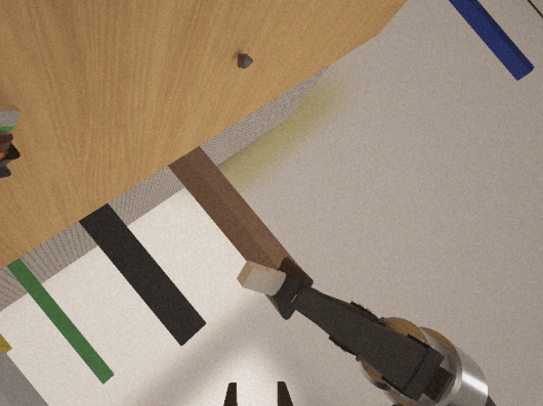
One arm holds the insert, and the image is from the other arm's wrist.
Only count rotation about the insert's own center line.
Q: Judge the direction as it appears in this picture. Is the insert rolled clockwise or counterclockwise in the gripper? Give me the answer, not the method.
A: Clockwise
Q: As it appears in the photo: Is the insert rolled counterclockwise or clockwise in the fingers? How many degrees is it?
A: 11° clockwise
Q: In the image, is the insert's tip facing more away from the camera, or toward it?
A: Toward
